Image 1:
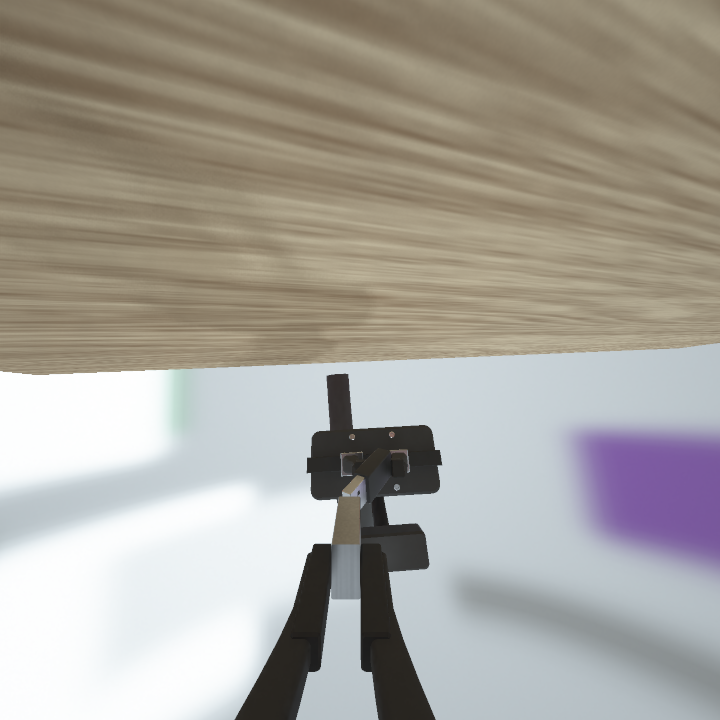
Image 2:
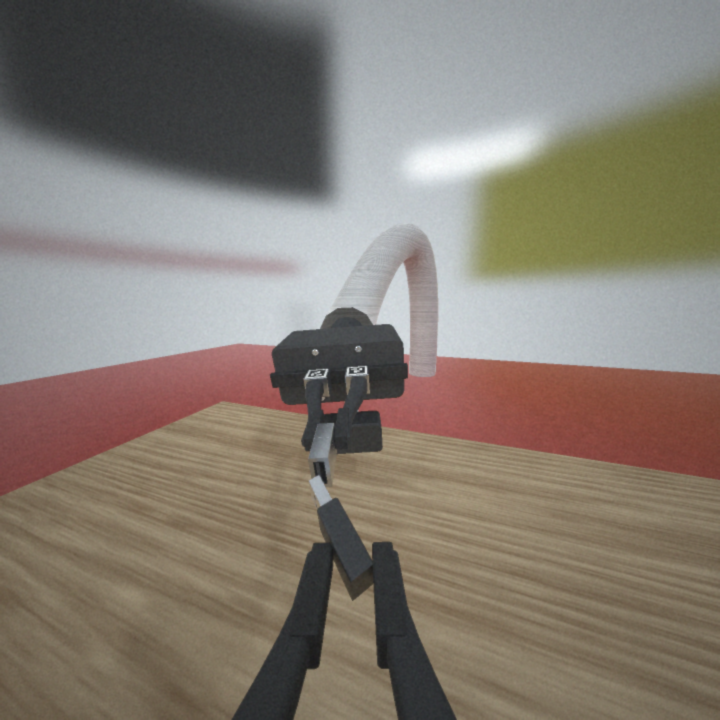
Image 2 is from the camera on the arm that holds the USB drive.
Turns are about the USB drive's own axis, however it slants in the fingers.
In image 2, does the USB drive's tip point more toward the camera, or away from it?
Away
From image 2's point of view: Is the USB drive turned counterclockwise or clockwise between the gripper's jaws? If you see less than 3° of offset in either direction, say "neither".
neither
